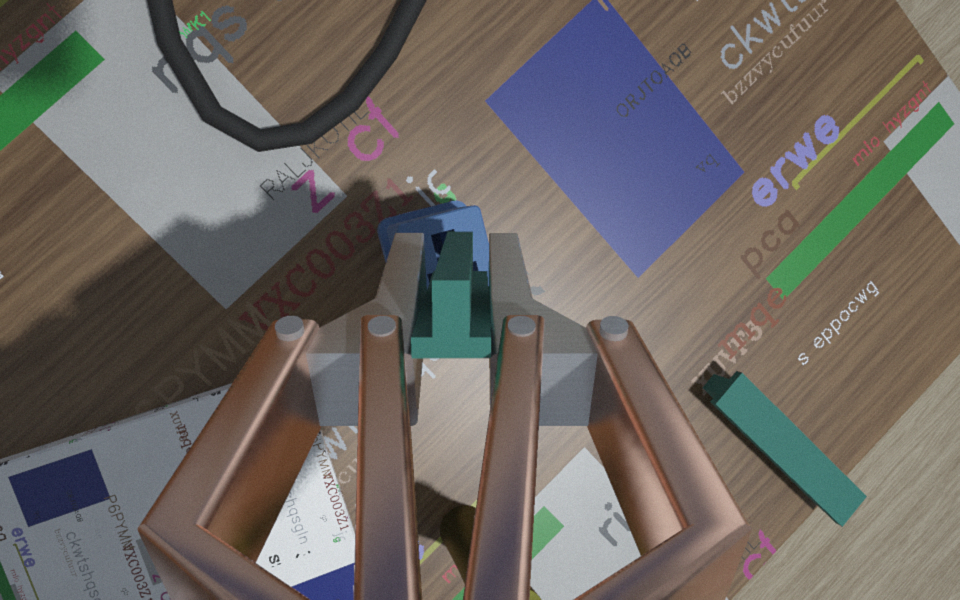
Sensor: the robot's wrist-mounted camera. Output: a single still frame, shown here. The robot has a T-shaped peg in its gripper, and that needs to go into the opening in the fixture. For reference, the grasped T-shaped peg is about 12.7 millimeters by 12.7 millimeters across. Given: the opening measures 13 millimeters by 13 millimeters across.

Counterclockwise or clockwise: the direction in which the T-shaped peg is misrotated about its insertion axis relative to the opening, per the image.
clockwise
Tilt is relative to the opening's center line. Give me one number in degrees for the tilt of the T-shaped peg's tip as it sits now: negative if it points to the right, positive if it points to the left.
-12.7°
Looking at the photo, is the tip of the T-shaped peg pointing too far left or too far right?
It's pointing too far right.
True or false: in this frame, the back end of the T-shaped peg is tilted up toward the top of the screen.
False
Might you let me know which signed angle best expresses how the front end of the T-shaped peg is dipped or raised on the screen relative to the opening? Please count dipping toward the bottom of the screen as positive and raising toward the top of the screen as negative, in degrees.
-6.9°
